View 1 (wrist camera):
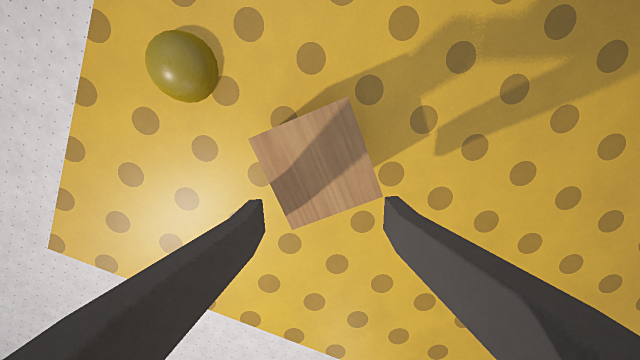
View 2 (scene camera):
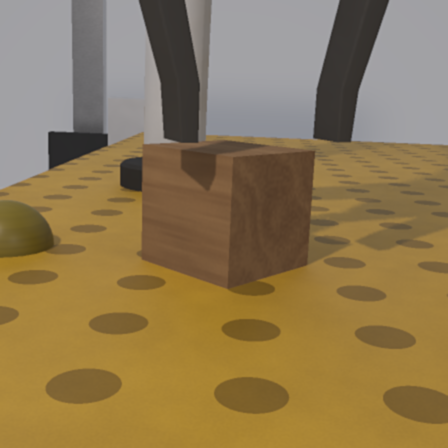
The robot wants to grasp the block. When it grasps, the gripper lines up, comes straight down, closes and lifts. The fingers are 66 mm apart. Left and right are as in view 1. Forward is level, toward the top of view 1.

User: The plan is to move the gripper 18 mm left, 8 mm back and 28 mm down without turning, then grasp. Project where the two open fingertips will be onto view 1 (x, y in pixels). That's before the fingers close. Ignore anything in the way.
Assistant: [248, 210] and [345, 208]

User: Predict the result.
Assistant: A finger hits the block on the way in.

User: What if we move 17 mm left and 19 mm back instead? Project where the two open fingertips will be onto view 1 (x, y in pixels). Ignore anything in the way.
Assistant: [237, 246] and [352, 243]

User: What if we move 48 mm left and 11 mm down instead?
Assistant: [188, 208] and [298, 205]

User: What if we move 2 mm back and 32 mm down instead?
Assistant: [275, 199] and [371, 197]

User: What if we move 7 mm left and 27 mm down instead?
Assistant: [263, 198] and [362, 196]

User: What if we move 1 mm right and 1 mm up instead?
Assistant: [265, 217] and [386, 214]

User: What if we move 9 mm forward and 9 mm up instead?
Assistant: [258, 207] and [389, 204]

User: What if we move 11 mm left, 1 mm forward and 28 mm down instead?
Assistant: [258, 197] and [357, 194]

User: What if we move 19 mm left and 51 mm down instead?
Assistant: [255, 188] and [341, 186]
